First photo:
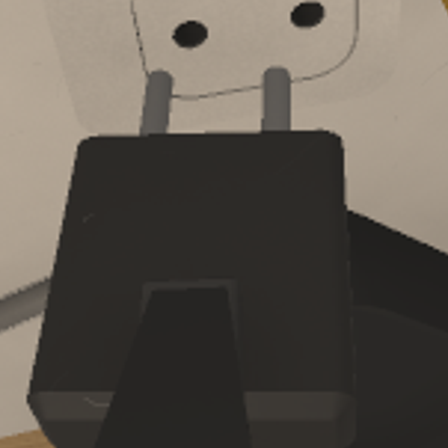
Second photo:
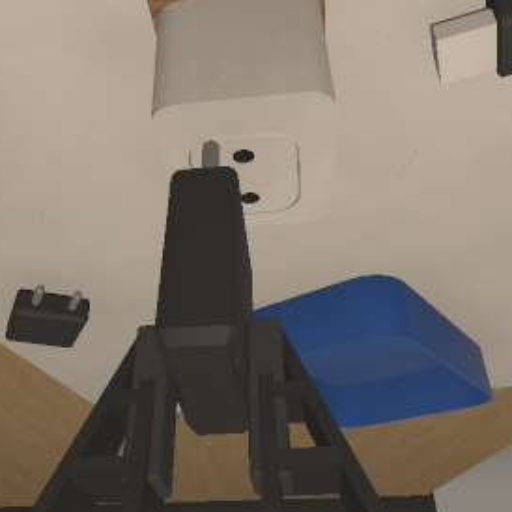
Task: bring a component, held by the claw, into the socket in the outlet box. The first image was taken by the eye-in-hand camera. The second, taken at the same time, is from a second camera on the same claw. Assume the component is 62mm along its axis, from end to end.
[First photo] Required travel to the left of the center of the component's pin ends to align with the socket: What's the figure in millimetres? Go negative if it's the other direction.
-6.8
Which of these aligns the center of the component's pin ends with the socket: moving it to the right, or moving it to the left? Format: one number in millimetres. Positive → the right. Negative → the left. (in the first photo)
+6.8
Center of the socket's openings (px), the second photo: (246, 178)
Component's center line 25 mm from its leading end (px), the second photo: (214, 246)
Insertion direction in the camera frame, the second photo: [-0.02, -0.84, 0.54]
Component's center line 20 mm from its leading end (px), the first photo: (211, 169)
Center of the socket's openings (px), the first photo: (249, 24)
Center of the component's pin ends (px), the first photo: (218, 75)
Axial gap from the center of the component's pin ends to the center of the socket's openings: 2.4 mm
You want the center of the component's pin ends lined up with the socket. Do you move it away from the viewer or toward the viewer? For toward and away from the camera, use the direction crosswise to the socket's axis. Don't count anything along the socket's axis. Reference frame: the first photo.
Toward
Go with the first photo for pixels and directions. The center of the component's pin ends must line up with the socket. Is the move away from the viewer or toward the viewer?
Toward
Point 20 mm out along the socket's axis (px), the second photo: (249, 242)
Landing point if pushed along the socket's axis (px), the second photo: (216, 167)
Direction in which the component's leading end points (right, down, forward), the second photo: [0.01, -0.72, 0.70]
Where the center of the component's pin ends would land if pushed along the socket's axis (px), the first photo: (216, 66)
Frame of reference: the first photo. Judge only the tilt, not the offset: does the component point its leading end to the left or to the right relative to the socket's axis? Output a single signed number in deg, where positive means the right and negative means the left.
+11
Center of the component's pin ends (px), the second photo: (216, 174)
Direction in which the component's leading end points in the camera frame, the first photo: [0.04, -0.75, 0.66]
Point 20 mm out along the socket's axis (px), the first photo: (272, 113)
